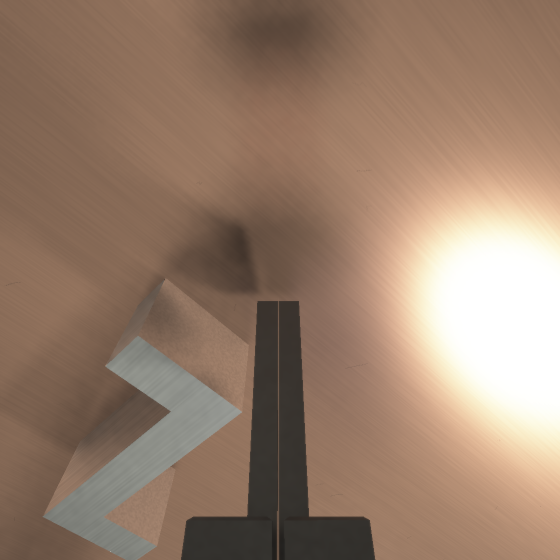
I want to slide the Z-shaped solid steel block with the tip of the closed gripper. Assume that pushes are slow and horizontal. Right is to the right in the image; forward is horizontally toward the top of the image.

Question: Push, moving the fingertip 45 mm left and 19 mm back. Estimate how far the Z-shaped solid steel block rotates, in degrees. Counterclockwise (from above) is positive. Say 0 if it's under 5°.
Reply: 15

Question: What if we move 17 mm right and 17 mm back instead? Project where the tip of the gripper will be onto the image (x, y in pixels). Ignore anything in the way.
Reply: [329, 367]
